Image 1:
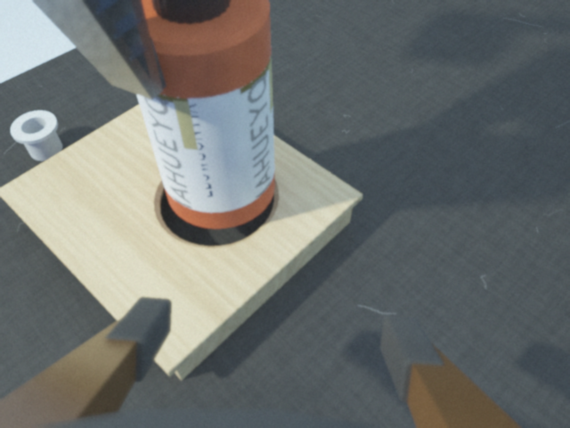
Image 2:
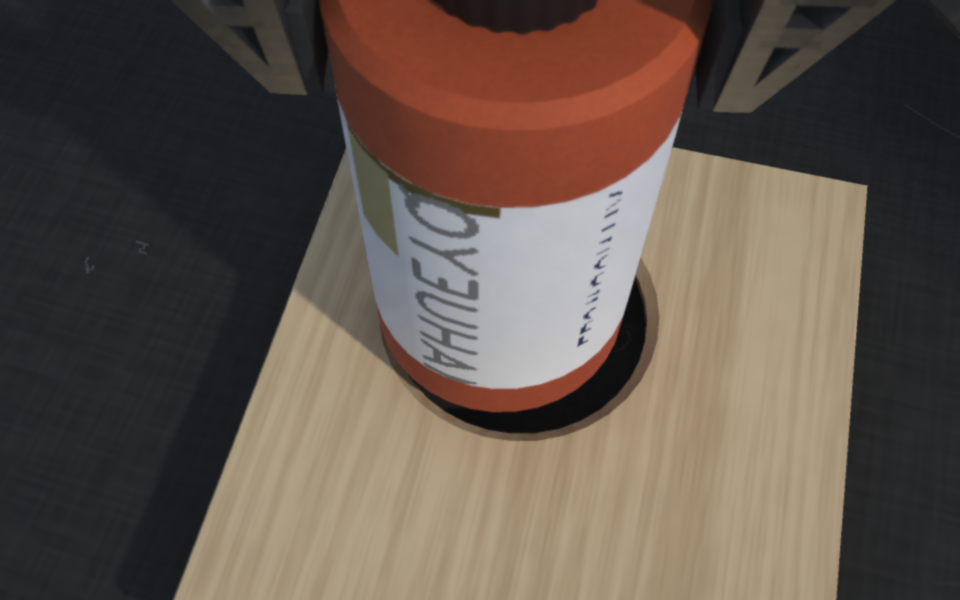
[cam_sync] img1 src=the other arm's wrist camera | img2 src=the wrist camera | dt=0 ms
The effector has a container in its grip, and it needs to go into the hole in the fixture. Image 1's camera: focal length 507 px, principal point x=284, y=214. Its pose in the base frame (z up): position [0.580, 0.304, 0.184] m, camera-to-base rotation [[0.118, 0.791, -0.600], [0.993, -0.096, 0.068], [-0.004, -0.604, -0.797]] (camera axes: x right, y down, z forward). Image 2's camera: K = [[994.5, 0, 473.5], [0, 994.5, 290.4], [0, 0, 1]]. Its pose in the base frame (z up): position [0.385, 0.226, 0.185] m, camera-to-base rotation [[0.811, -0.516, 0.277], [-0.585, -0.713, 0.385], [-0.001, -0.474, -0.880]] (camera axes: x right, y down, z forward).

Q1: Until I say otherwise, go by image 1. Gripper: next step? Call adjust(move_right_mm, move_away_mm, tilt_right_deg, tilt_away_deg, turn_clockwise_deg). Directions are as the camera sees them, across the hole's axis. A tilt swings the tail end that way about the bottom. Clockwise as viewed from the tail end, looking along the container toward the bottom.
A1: adjust(-2.6, -2.6, 0, 0, 0)
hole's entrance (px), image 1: x=216, y=196
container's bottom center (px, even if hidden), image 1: x=221, y=187
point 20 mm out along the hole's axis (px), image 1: x=211, y=163
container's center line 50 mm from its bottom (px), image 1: x=206, y=93
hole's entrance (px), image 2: x=519, y=308
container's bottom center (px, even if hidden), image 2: x=499, y=302
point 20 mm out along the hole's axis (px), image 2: x=523, y=254
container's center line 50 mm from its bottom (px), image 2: x=507, y=139
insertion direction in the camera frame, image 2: [0.00, 0.47, 0.88]
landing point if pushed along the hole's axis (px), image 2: x=499, y=306
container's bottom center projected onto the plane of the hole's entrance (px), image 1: x=222, y=190

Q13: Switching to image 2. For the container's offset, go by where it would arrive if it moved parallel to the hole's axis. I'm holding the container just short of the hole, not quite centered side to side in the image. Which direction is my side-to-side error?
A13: Leftward.

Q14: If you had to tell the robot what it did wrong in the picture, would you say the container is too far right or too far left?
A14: I'd say it's too far left.

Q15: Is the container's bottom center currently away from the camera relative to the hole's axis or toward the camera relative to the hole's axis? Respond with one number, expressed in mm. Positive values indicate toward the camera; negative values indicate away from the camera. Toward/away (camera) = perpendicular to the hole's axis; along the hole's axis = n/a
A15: 0.0
